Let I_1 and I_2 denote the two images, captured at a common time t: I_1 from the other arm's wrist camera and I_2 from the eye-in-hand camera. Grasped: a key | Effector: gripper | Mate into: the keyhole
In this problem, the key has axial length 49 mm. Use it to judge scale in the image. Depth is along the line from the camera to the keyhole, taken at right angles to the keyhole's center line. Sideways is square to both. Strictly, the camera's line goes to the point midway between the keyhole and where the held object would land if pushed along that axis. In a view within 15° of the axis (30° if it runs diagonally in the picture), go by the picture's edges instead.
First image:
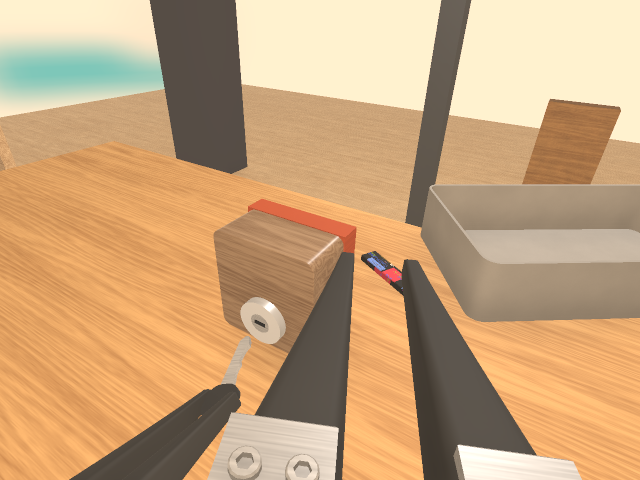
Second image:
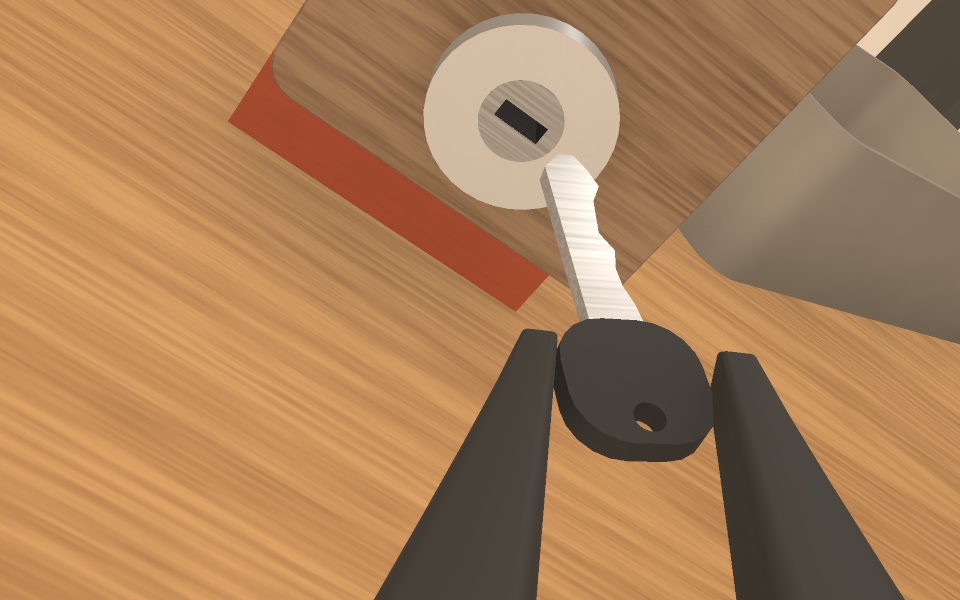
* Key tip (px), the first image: (248, 337)
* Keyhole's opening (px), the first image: (259, 323)
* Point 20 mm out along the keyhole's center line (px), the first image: (237, 344)
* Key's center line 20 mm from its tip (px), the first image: (235, 367)
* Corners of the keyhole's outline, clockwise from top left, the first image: (254, 319), (265, 324), (265, 328), (254, 322)
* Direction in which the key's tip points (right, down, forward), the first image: [0.19, -0.60, 0.78]
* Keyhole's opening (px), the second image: (521, 121)
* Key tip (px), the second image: (563, 161)
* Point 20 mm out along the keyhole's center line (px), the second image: (516, 177)
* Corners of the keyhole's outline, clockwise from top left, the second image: (506, 98), (548, 129), (535, 144), (493, 114)
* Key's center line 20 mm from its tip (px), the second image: (594, 263)
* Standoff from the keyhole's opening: 16.1 mm
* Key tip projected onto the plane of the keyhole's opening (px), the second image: (562, 118)
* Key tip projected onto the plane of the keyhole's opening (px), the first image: (265, 321)
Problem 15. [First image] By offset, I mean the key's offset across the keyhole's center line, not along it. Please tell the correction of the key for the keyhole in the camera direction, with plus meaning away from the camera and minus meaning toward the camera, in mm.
+6.3 mm
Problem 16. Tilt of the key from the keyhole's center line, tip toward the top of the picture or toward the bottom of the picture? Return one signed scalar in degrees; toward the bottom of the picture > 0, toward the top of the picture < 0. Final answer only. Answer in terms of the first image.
-19.8
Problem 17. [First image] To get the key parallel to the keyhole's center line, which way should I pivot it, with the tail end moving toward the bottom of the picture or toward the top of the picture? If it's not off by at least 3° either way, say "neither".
Up
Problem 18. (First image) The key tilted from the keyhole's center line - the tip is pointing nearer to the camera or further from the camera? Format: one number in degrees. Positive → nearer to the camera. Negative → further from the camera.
-6.6
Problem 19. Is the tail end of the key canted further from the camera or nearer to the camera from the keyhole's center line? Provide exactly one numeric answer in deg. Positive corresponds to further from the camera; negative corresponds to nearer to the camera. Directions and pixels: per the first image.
-6.6
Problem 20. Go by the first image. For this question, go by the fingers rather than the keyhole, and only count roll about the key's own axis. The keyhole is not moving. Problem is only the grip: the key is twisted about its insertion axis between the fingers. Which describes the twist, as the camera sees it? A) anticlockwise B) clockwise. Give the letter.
B
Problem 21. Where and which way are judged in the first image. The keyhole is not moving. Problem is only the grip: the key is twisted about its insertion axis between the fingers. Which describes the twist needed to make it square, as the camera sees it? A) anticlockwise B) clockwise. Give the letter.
A
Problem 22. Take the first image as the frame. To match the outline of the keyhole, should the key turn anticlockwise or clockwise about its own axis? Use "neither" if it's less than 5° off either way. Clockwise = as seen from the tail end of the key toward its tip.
Clockwise
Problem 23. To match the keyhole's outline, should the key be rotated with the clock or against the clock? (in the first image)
with
